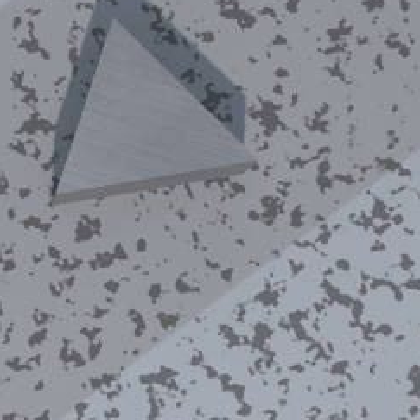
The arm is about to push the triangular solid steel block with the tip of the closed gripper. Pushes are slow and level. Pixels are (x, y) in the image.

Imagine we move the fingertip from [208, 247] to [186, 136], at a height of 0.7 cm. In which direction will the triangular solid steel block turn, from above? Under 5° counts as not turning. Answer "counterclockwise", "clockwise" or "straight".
counterclockwise
